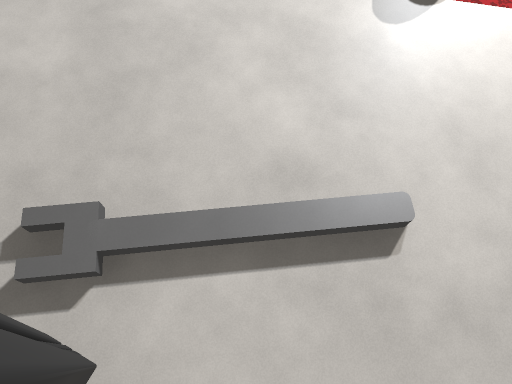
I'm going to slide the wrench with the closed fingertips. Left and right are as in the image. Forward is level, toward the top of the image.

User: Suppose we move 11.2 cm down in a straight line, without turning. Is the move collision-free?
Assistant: Yes.
